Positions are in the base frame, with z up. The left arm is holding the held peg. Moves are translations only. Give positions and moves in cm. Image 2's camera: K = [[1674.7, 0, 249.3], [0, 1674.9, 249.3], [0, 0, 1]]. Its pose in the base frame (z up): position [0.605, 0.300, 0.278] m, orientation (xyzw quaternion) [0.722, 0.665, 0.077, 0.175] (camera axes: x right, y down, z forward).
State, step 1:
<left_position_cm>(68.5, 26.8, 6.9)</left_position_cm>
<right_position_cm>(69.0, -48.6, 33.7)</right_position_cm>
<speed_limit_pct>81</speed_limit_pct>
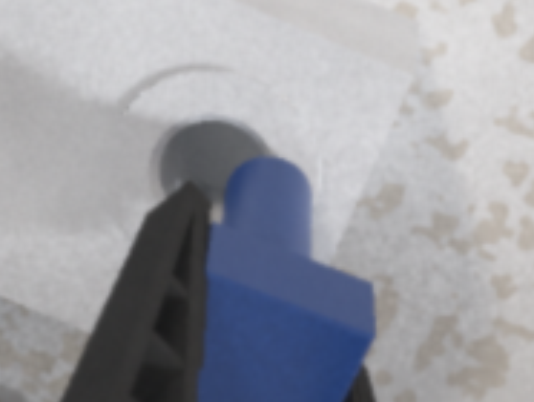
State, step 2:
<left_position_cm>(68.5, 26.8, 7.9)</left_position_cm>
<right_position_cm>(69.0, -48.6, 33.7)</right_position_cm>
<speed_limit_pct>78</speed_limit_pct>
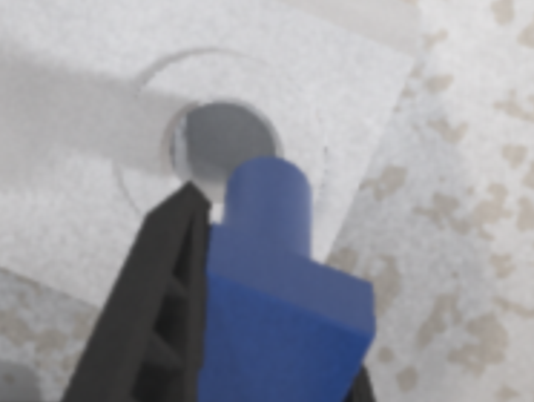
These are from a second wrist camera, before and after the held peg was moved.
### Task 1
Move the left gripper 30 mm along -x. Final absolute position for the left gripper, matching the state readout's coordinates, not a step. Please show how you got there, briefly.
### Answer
Now at (68.5, 26.8, 7.9)
Move by (-3.0, 0.0, 0.0)
x: 68.5 - 3.0 = 65.5
y: 26.8 + 0.0 = 26.8
z: 7.9 + 0.0 = 7.9
Answer: (65.5, 26.8, 7.9)
